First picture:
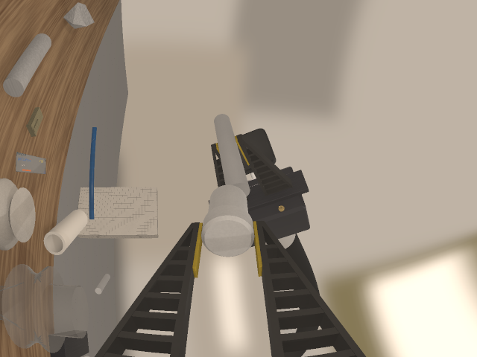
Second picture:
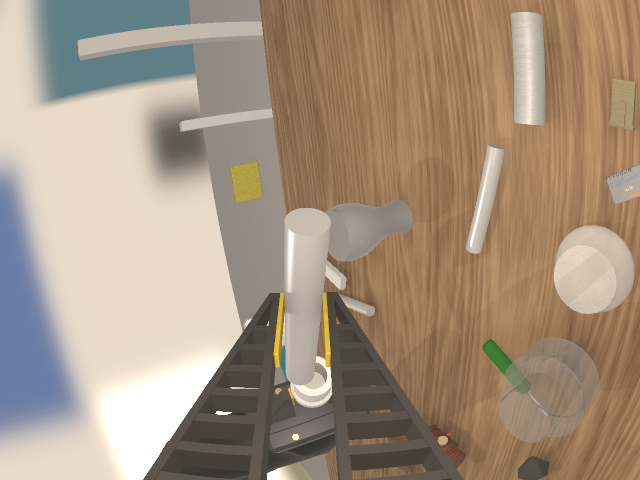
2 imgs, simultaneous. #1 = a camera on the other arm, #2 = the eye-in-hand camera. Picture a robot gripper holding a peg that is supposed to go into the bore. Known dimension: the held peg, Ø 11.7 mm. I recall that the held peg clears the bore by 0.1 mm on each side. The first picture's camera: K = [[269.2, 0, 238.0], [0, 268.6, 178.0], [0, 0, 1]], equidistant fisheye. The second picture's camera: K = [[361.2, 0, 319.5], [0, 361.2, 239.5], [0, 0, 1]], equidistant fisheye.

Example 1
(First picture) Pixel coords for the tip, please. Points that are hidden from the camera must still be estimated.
(238, 191)

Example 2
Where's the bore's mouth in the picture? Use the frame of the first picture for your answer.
(228, 200)

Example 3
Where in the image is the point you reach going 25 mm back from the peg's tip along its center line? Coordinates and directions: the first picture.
(231, 162)

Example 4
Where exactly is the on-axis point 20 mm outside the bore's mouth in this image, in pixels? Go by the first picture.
(228, 182)

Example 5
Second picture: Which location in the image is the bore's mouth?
(313, 375)

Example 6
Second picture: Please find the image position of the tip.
(300, 372)

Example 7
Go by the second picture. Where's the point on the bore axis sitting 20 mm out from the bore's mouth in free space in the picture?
(314, 364)

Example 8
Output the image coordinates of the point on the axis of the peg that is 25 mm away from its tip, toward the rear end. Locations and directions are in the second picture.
(301, 339)

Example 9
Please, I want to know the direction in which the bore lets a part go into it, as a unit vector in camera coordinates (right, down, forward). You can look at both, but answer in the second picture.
[-0.04, 0.56, 0.83]

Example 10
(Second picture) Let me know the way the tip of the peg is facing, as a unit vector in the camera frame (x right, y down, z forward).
[-0.07, 0.76, 0.64]

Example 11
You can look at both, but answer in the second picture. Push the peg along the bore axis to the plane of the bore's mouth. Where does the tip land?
(300, 375)

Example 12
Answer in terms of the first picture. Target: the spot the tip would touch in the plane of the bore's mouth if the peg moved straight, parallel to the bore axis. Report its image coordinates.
(238, 197)

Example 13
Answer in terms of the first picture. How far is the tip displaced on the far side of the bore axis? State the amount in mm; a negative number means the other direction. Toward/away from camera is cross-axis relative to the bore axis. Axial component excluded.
-1.8

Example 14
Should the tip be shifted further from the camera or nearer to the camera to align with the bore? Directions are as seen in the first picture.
Further

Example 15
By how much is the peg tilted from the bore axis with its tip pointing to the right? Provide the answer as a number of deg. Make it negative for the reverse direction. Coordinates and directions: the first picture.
8

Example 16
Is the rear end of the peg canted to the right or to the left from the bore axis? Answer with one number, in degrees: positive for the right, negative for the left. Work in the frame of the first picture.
-8

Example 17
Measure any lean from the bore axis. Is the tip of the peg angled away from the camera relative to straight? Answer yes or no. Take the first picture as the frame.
yes

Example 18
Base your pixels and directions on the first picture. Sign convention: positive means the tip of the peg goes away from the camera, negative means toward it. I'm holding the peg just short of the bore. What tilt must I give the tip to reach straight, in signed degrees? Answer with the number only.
-14

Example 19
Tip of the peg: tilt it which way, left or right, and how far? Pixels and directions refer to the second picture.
2° to the right

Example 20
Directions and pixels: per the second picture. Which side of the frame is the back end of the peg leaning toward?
Right

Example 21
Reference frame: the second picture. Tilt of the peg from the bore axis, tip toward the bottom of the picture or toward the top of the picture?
Down

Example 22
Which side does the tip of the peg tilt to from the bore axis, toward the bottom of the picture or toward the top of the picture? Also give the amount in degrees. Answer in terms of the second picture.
Down, 16°
